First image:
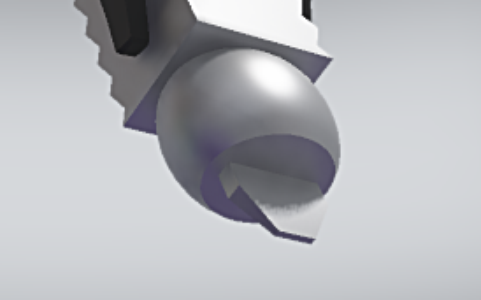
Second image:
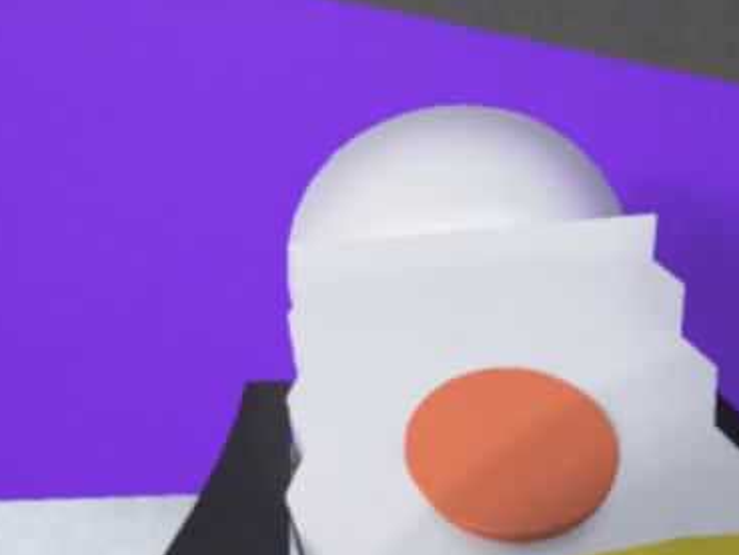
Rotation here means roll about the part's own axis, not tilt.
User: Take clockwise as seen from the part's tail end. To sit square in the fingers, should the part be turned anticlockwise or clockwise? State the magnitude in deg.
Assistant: 6 degrees clockwise
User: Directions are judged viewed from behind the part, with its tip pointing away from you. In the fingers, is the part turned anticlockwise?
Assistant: Yes
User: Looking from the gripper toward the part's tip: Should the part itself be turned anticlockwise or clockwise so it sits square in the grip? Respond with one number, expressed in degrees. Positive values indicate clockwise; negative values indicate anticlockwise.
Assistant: 6
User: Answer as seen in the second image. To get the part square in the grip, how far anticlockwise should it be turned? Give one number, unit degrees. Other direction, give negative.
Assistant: -6
